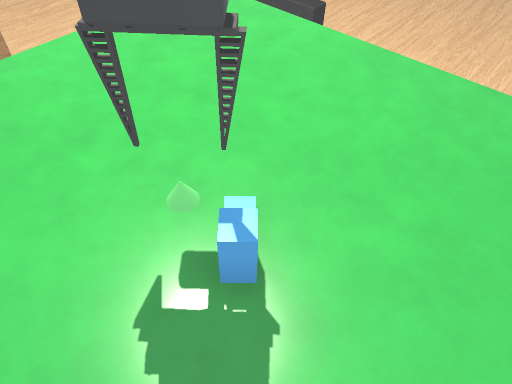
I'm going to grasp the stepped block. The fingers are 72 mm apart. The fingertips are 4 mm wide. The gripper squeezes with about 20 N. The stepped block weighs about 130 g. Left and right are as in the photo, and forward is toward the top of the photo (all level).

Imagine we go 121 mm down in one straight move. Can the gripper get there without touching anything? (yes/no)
no
